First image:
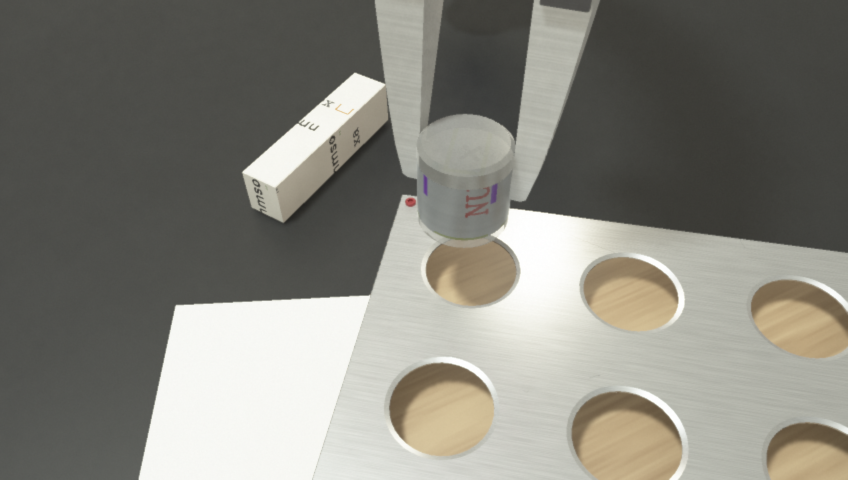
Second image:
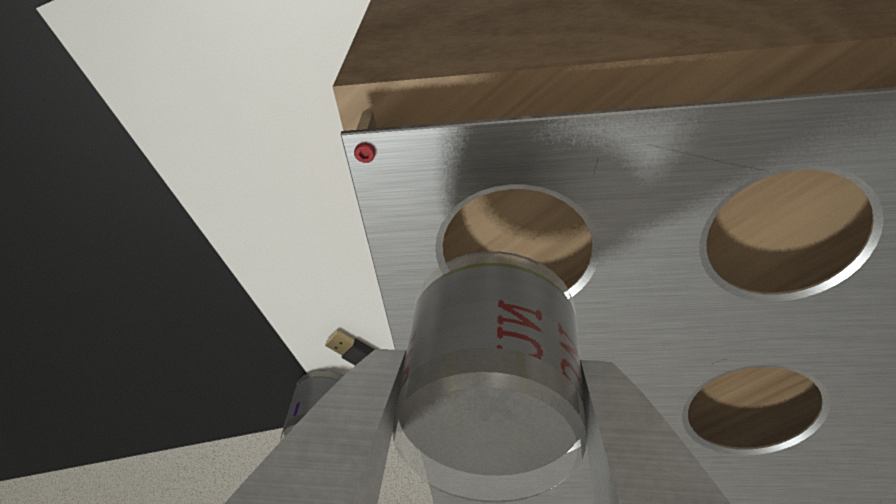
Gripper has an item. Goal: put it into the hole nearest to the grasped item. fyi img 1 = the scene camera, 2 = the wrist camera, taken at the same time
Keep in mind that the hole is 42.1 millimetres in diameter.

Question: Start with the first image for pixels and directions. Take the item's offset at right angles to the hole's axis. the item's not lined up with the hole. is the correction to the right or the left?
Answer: to the right
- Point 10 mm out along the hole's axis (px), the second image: (516, 275)
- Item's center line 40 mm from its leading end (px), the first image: (465, 146)
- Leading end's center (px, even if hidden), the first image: (462, 218)
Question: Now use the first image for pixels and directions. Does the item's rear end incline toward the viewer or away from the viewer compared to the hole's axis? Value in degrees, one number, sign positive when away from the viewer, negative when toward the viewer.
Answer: +3
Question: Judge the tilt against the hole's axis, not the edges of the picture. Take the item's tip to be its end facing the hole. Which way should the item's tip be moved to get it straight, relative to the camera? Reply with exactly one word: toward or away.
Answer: away
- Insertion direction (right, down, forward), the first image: [0.02, 0.67, 0.75]
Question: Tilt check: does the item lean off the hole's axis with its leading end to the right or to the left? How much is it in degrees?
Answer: Left, 1°
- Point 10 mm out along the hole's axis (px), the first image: (471, 254)
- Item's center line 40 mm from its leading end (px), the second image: (488, 437)
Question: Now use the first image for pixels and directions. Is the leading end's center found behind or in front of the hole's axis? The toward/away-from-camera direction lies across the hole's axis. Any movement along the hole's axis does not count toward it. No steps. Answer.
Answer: Behind
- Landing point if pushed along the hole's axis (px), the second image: (497, 241)
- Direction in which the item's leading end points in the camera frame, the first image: [0.00, 0.70, 0.71]
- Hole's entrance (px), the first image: (470, 268)
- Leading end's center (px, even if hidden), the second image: (494, 310)
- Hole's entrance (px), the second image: (516, 252)
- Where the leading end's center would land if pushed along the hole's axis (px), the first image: (461, 259)
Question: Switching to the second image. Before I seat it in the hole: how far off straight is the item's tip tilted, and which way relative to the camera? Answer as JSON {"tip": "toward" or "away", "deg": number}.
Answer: {"tip": "away", "deg": 3}
